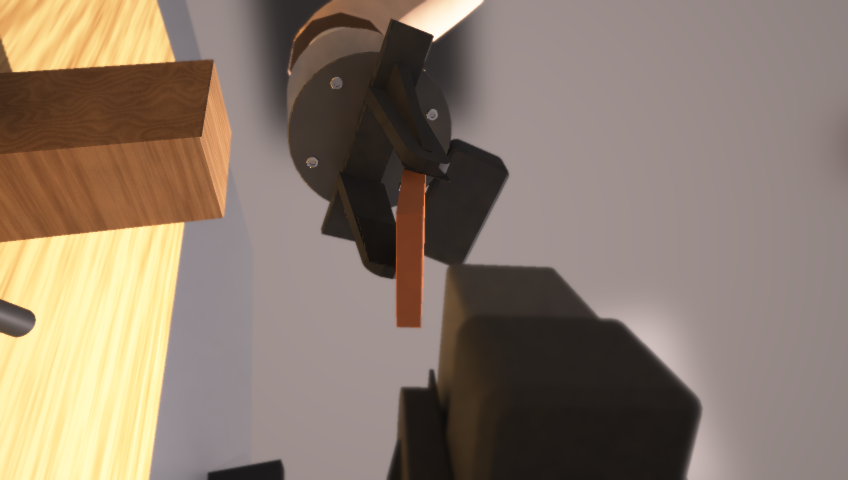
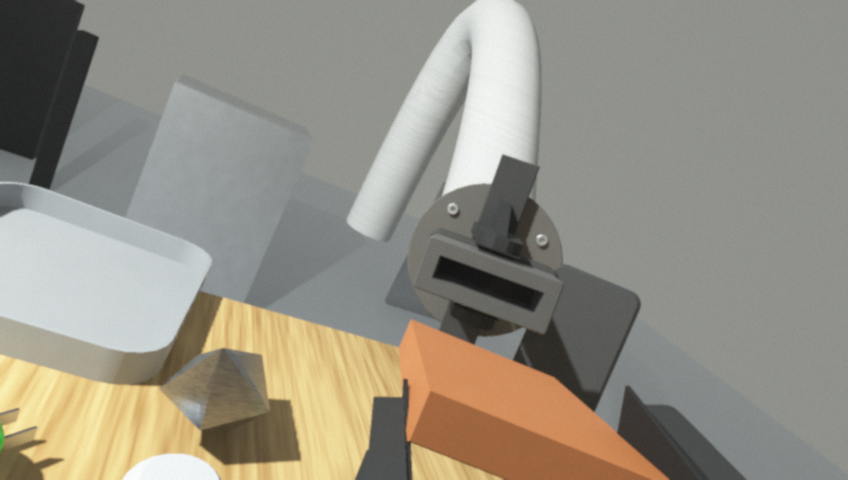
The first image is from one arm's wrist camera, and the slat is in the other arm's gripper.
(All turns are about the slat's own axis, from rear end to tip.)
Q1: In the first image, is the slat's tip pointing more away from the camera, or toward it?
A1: toward

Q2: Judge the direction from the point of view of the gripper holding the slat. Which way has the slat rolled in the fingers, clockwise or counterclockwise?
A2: clockwise

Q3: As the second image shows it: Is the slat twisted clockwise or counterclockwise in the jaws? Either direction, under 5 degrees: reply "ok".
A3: clockwise

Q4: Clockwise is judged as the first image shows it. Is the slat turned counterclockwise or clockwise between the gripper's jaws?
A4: counterclockwise

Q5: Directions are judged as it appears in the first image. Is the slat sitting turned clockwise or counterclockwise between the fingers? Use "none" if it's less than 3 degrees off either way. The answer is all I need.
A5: counterclockwise
